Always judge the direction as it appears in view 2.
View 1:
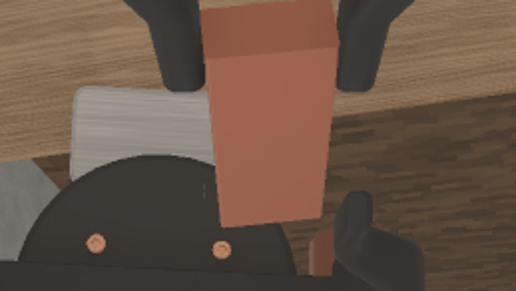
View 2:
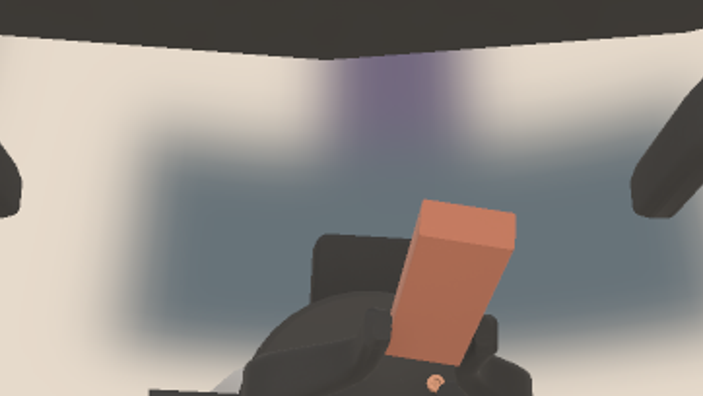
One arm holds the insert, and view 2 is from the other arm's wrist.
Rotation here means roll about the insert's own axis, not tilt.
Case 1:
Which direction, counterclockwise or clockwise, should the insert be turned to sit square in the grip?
Counterclockwise
